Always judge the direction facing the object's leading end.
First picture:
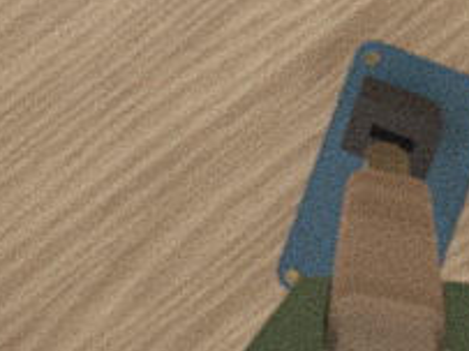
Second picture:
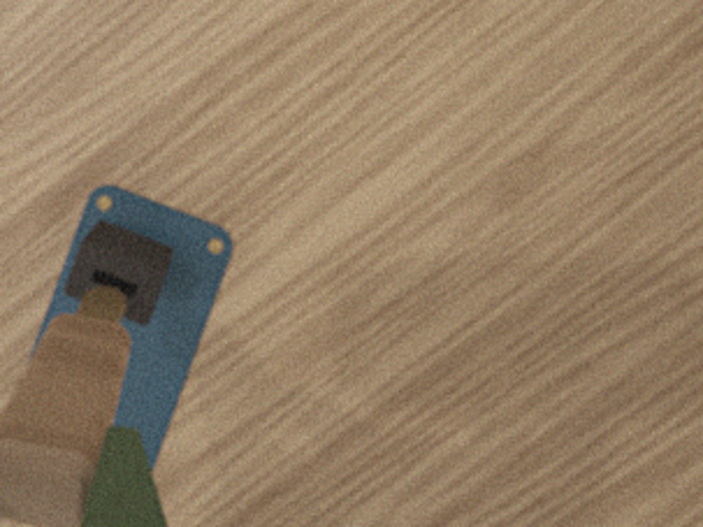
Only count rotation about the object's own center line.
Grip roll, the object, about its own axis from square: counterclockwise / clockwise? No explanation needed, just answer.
counterclockwise

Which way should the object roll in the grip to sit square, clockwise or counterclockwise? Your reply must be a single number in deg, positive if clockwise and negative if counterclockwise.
9
